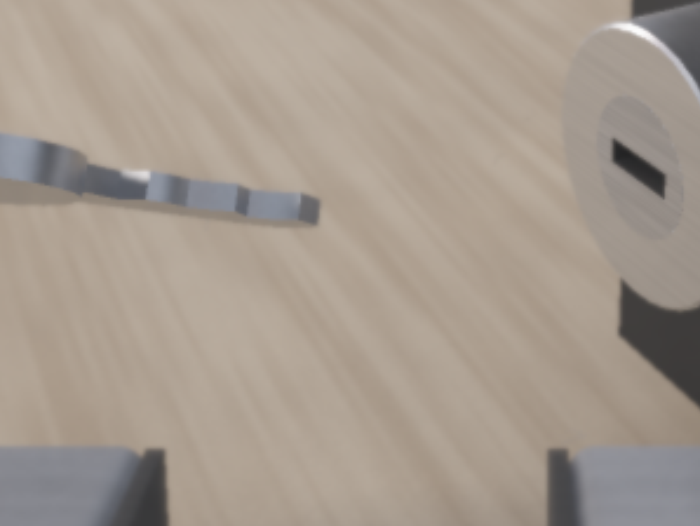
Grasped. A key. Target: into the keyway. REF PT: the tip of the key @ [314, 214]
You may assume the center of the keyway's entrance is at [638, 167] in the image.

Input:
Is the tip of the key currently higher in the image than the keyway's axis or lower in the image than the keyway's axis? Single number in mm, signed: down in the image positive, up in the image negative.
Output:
-4.3
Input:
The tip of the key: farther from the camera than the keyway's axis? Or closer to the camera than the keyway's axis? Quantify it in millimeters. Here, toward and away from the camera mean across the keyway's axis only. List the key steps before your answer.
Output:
Tip at [314, 214], keyway at [638, 167]
Gap along the axis ≈ 31.4 mm
Pushed straight in, it lands at [589, 138]
Its miss has a component of 39.0 px farther from the camera
Scale that way ≈ 4.97 px/mm
Offset = 39.0 / 4.97 = 7.8 mm
So: farther, 7.8 mm
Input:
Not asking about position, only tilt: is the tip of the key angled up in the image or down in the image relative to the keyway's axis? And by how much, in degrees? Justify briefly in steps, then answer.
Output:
Tip at [314, 214]
20 mm back along its center line: [105, 185]
If it were straight, that would be at [107, 271]
The difference has a component of 82.8 px up in the image
At about 11.22 px/mm, that's 82.8 / 11.22 = 7.4 mm
Its tail end leans asin(7.4 / 20) = 22° that way, so its tip points down in the image
So: down, 22°
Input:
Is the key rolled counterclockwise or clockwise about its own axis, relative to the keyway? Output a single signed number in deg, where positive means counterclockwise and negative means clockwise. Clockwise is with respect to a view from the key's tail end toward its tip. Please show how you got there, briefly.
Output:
Across its tip, its midline runs from [313, 227] to [316, 200]
Matched to the keyway, that would run from [310, 225] to [318, 202]
So it's rolled about 32° counterclockwise
So: 32
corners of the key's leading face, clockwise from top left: [311, 202], [321, 199], [318, 226], [308, 228]
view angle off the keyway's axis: 58°
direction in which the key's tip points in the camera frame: [0.88, 0.19, 0.42]
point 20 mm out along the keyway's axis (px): [464, 218]
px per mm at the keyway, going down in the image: 10.0
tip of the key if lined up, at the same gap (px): [353, 251]
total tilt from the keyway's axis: 22°
